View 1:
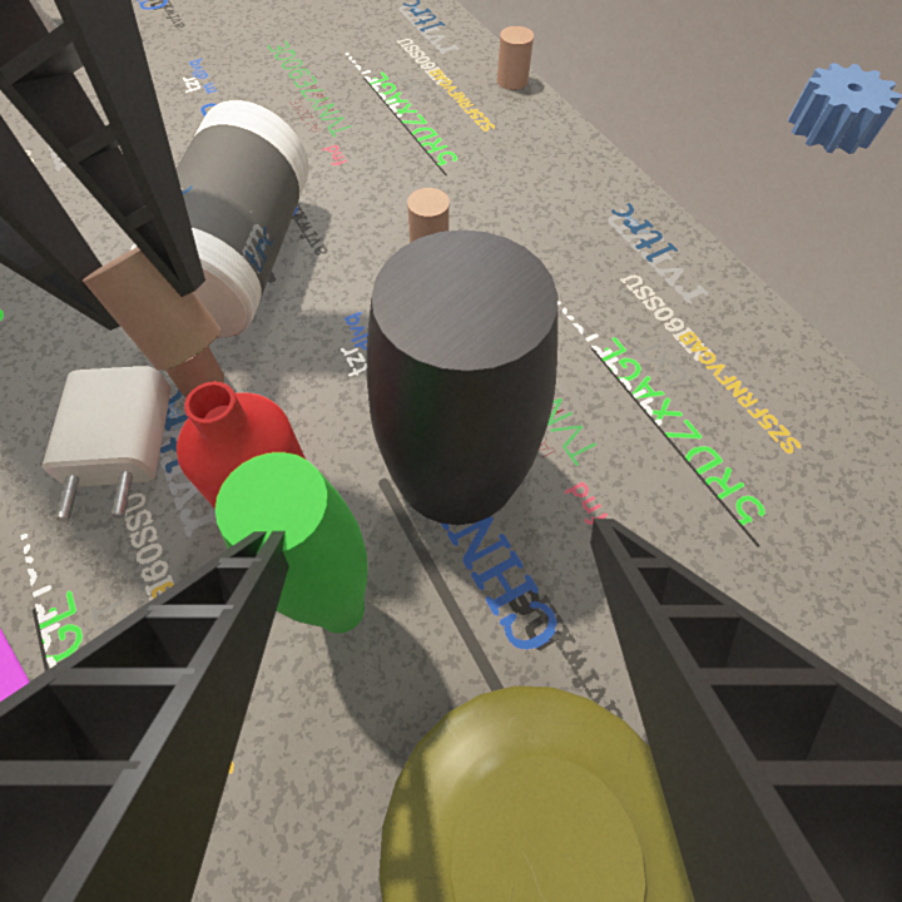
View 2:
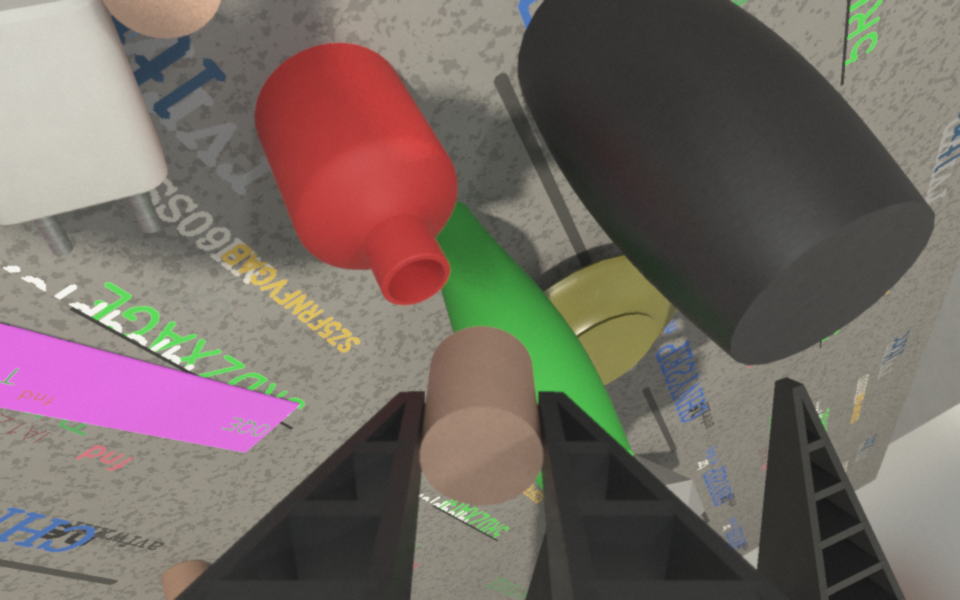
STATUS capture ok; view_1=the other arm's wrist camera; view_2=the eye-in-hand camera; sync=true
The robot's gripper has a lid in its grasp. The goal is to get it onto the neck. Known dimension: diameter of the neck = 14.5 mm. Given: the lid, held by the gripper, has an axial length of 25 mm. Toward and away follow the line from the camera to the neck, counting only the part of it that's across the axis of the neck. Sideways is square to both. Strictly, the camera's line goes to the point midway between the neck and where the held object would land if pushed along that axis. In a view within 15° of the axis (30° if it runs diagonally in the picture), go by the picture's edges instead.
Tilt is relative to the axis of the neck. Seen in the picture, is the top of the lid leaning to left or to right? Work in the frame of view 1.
left

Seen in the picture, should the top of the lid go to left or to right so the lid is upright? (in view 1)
right

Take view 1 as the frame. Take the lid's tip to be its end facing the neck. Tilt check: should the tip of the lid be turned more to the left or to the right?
left

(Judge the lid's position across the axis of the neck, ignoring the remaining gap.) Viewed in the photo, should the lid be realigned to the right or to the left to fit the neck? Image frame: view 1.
Left

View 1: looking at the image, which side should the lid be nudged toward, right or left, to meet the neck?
left

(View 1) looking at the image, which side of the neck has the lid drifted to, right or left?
right

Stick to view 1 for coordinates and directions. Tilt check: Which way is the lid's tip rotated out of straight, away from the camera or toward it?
The tip is rotated 34° toward the camera.

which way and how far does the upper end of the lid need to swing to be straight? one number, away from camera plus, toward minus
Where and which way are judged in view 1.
-34°
